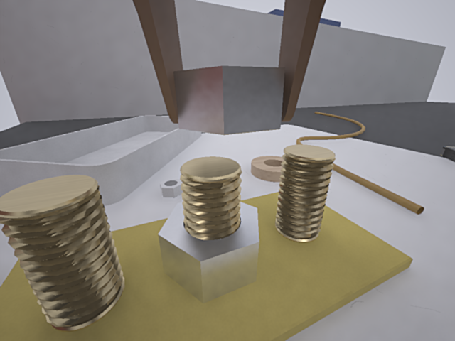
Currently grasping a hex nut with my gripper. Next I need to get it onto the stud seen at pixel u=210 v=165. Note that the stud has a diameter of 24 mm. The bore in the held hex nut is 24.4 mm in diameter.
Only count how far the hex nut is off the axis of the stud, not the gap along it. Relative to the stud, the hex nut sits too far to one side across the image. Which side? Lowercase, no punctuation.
right
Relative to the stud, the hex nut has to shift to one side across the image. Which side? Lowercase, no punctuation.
left
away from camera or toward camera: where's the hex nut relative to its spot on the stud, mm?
away from camera, 15 mm
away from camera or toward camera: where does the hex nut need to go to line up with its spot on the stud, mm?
toward camera, 15 mm
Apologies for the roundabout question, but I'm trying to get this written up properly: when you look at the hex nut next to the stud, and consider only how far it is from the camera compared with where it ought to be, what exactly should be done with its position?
Move it closer to the camera
